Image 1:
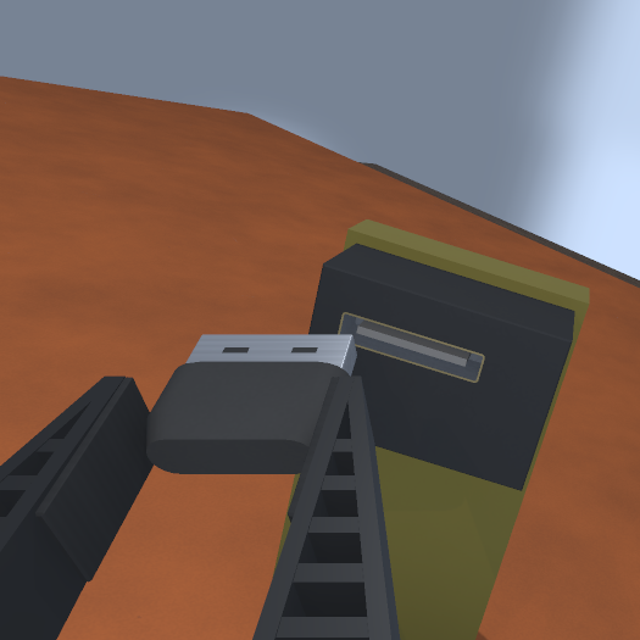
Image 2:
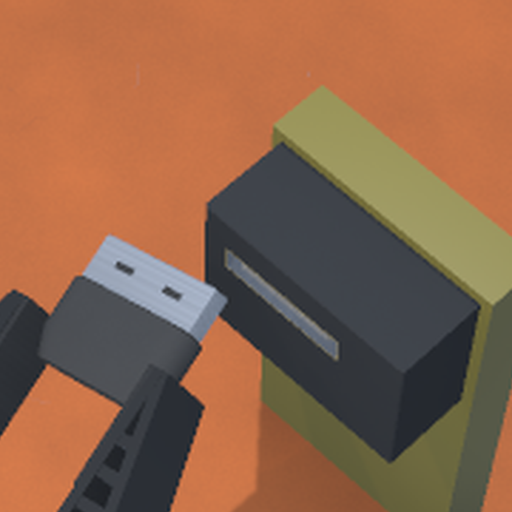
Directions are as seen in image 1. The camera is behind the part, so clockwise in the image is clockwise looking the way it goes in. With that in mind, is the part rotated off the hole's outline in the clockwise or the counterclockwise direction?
It's rotated off in the counterclockwise direction.

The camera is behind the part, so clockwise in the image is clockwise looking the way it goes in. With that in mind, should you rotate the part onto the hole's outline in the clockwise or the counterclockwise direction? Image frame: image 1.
Rotate it in the clockwise direction.

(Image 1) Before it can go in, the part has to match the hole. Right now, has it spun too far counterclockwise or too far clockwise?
counterclockwise

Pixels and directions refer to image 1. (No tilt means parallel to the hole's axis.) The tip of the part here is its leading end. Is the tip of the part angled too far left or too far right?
Too far left

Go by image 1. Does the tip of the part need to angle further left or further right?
Further right

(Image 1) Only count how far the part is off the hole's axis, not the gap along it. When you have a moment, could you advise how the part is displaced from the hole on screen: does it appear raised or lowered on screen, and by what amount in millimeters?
Raised, 3 mm

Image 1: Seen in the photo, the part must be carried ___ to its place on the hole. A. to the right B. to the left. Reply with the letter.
A

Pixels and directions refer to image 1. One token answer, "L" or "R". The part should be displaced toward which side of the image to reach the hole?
R

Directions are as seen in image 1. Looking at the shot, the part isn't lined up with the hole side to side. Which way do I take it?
Right

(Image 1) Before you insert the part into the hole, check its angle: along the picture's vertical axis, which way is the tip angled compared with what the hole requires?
Up
